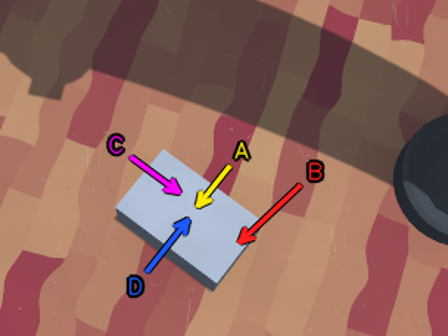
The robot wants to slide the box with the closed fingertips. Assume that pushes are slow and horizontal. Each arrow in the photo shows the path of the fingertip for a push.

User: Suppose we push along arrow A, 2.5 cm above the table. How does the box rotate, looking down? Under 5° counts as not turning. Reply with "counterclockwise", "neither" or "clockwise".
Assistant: neither
